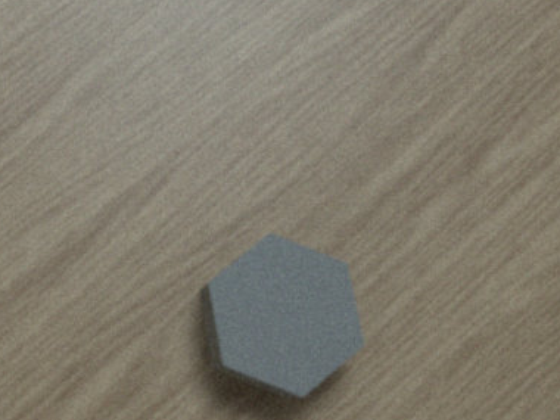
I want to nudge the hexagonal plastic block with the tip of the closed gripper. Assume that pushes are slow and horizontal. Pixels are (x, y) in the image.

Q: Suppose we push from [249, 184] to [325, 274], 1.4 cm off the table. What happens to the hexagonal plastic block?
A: It slides, and turns clockwise by about 30° (seen from above).
